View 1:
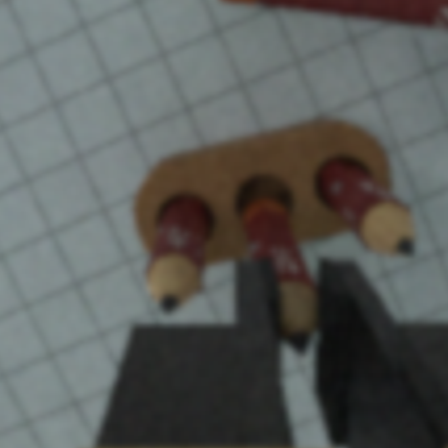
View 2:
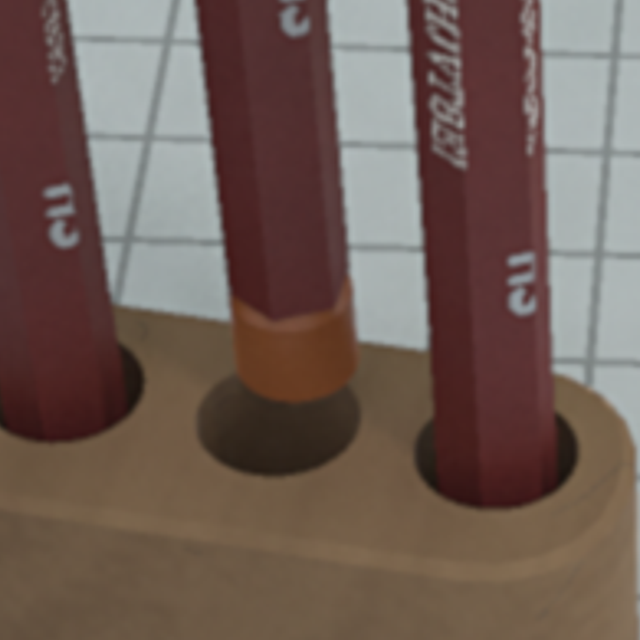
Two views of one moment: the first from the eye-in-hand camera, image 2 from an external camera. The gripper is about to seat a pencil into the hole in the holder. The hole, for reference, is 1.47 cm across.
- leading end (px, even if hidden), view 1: (265, 221)
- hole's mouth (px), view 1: (264, 202)
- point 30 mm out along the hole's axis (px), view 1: (271, 224)
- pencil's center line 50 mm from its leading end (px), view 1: (278, 266)
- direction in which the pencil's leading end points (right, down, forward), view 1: [0.00, -0.24, 0.97]
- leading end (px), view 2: (298, 367)
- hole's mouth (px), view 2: (278, 418)
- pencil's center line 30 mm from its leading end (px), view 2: (271, 103)
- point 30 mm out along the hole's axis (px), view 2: (250, 158)
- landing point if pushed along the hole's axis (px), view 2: (300, 389)
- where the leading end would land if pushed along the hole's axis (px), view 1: (264, 219)

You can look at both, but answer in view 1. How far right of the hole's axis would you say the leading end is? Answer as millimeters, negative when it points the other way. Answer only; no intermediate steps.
0.1

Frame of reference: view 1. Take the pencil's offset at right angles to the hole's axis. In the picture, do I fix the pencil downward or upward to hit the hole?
Fix it upward in the picture.

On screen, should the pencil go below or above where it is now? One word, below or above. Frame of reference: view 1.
above

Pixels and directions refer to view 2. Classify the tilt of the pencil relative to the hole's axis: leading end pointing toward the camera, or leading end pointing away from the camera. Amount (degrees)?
0°

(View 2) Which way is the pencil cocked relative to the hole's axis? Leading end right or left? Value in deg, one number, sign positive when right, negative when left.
0
